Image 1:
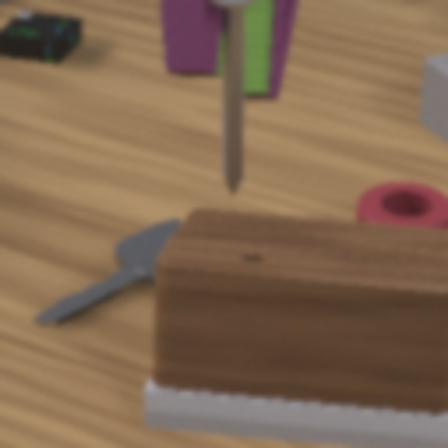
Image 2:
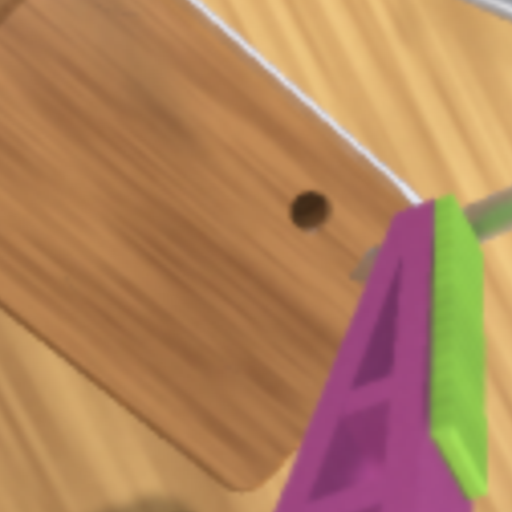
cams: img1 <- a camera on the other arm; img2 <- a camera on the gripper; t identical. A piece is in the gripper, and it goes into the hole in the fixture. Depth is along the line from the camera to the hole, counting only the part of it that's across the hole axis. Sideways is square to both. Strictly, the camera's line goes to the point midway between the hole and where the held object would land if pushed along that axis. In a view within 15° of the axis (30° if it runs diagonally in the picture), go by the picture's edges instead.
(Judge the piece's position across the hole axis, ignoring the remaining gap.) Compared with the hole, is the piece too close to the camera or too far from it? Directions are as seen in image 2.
Too far

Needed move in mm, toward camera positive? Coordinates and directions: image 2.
5.3 mm

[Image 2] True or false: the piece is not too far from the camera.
False

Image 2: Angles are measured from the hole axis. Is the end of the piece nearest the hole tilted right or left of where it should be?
left

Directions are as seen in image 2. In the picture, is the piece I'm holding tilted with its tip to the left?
Yes

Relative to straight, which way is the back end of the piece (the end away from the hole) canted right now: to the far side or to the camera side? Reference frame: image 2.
Camera side

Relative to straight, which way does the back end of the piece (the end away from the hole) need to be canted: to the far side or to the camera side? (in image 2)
Far side

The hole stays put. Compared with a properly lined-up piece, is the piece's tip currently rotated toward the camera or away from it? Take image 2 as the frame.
The tip is rotated 14.4° away from the camera.
